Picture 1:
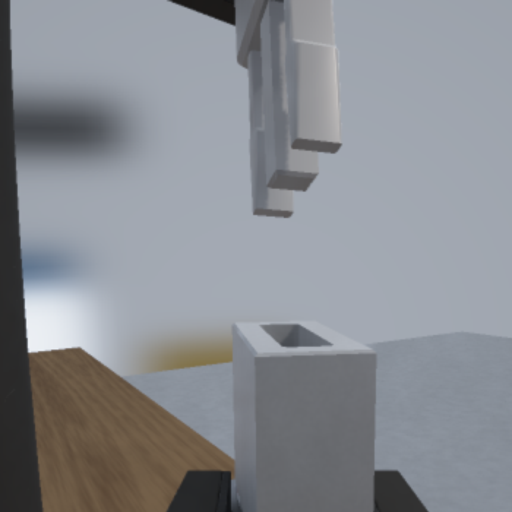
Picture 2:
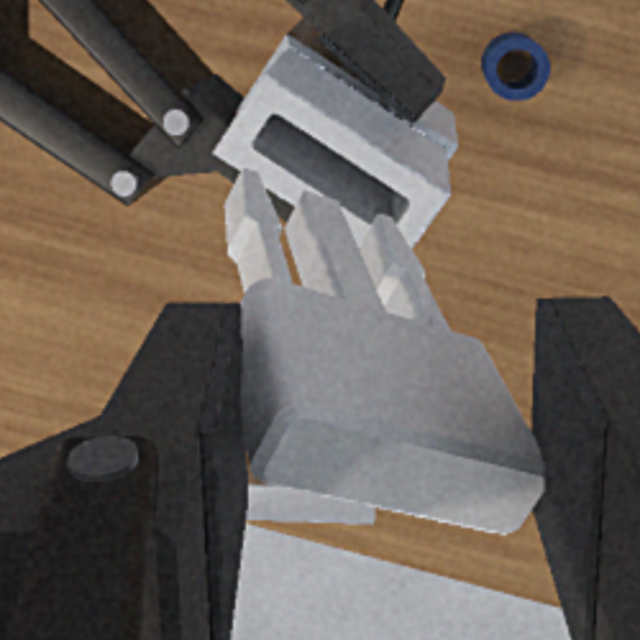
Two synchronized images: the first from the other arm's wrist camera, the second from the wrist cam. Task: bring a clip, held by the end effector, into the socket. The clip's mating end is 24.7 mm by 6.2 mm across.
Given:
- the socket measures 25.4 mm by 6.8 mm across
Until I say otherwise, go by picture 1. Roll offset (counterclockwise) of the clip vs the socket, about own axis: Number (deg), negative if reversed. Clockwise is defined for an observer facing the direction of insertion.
8
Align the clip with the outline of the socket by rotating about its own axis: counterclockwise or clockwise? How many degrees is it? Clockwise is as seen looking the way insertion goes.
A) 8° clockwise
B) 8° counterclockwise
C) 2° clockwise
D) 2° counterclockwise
A
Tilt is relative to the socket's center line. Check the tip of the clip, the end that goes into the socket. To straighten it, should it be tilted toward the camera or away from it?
Away from it
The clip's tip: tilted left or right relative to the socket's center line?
Right
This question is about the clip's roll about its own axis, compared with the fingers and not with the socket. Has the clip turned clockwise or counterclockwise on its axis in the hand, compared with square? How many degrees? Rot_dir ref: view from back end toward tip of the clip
27° clockwise
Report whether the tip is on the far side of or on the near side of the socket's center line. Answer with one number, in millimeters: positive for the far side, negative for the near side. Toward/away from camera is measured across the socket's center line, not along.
-1.0
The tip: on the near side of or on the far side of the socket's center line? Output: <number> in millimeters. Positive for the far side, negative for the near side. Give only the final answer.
-1.0
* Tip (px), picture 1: [292, 183]
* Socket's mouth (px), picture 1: [291, 333]
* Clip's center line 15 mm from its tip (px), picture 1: [287, 88]
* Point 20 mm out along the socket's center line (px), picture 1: [291, 194]
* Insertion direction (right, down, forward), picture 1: [0.01, 0.99, 0.16]
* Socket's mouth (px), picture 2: [331, 174]
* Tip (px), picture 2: [310, 212]
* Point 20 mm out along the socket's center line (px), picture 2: [317, 213]
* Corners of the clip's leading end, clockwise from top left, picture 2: [242, 167], [394, 218], [373, 255], [223, 207]
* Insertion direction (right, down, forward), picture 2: [0.08, -0.21, 0.98]
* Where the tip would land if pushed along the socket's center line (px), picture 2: [325, 170]
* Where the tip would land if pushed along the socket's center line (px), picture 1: [292, 334]
